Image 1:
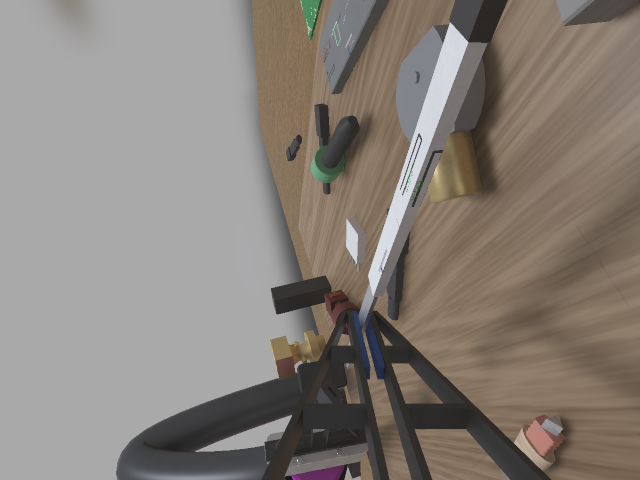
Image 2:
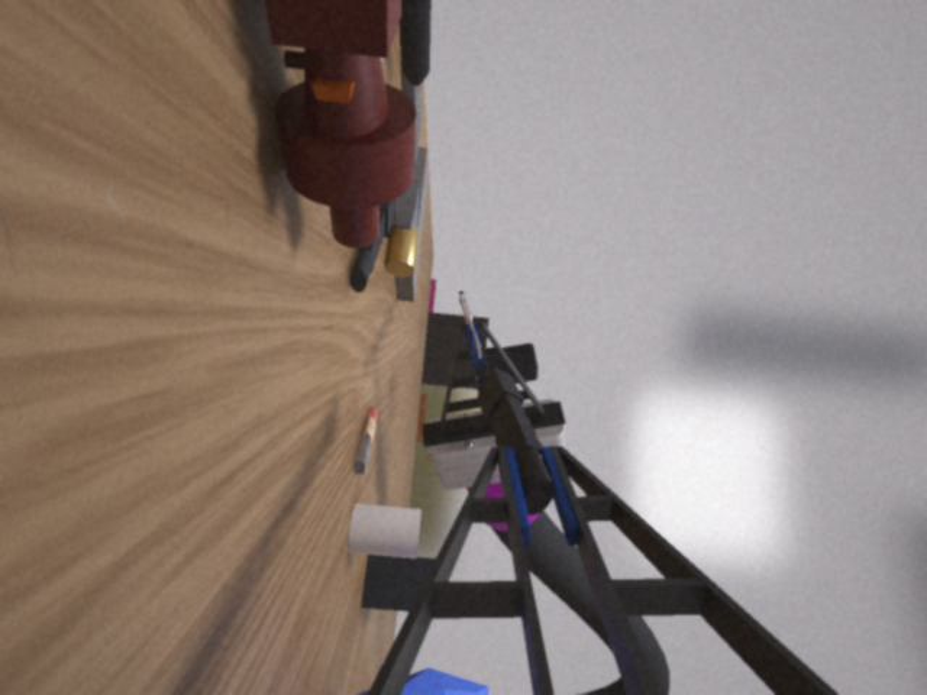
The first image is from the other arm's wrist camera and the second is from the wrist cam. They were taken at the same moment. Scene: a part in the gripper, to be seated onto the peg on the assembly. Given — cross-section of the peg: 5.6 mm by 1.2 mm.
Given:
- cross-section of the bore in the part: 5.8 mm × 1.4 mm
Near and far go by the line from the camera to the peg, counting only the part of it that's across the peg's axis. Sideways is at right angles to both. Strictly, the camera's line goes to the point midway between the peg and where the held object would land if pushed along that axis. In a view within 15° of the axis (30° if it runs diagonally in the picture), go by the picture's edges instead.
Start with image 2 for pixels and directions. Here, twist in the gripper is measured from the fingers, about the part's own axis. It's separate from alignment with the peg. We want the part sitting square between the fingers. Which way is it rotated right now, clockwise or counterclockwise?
Right now it's rotated clockwise, by 29°.
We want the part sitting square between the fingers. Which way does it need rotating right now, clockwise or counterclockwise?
It needs rotating counterclockwise, by 29°.
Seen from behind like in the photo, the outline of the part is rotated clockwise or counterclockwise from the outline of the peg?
clockwise
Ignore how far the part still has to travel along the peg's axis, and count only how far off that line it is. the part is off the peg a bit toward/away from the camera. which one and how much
toward, 4.2 mm
